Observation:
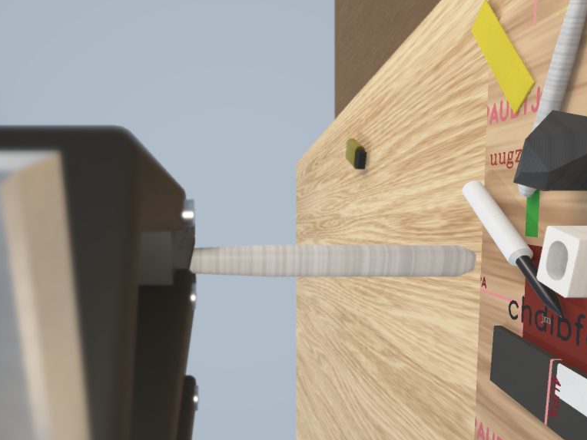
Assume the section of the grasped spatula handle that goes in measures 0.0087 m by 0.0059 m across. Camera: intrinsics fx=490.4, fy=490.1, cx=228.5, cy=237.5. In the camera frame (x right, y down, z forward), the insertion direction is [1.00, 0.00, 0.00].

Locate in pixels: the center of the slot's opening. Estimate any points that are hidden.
[556, 260]
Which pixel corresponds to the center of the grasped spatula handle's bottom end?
[472, 260]
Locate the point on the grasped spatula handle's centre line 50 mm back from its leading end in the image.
[286, 260]
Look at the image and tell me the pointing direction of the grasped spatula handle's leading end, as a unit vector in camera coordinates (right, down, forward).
[1.00, 0.00, 0.00]
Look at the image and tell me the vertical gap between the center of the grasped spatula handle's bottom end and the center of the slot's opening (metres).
0.0226 m
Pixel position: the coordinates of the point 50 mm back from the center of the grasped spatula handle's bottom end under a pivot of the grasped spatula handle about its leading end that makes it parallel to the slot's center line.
[286, 260]
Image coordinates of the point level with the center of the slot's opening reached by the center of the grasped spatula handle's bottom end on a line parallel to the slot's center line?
[556, 260]
